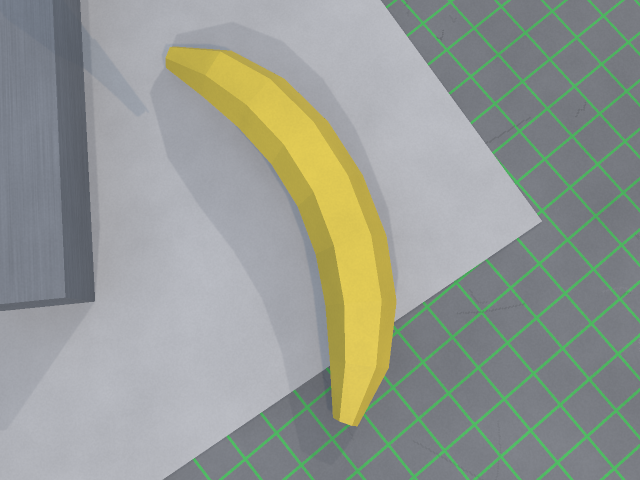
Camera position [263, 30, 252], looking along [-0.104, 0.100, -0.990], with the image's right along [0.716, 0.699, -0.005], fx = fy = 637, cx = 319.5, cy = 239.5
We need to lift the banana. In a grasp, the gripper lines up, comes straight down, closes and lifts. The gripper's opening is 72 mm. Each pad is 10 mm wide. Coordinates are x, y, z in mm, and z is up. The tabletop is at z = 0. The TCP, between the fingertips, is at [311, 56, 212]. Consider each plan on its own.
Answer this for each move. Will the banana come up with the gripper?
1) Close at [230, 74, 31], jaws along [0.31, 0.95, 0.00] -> No
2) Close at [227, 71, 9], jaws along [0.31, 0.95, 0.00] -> Yes
